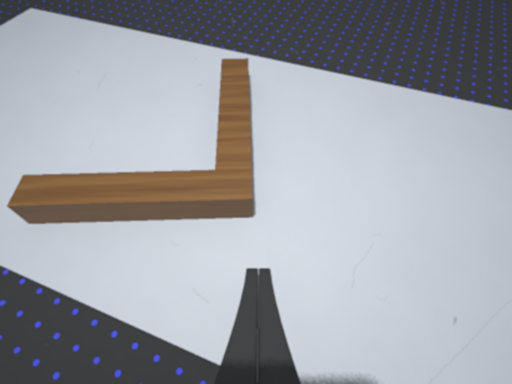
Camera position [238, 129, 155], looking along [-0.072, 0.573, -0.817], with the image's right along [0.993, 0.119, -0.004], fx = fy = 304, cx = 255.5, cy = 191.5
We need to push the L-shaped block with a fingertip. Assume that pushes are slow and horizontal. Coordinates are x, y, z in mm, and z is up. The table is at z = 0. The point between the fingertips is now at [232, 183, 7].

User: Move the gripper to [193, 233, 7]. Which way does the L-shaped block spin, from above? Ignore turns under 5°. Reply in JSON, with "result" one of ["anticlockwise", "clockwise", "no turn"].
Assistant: {"result": "no turn"}

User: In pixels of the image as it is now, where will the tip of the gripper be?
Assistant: [202, 185]

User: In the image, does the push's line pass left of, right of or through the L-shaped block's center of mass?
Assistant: Through it
